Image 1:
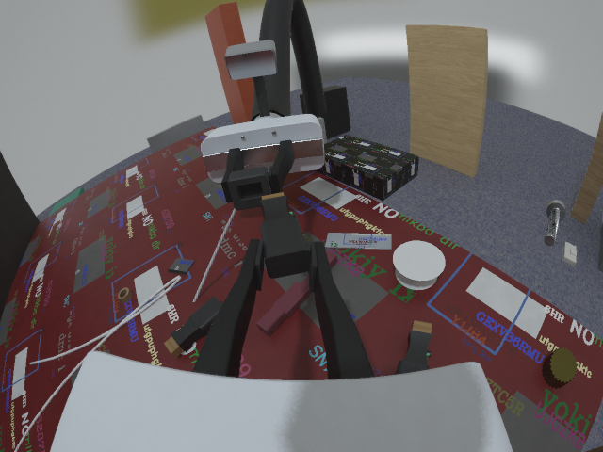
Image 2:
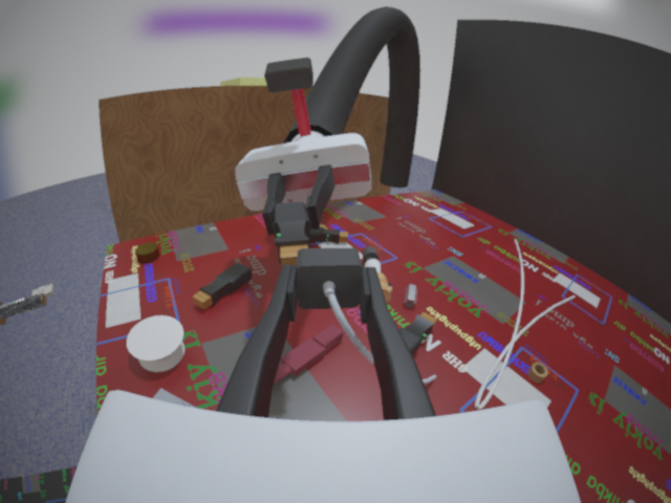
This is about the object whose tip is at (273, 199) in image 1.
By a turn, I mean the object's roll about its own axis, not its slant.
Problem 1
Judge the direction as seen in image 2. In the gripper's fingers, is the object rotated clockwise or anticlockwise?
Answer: Clockwise
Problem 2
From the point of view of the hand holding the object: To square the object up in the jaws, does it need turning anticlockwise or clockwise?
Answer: Clockwise
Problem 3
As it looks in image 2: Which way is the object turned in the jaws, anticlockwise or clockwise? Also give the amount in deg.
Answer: 9° clockwise
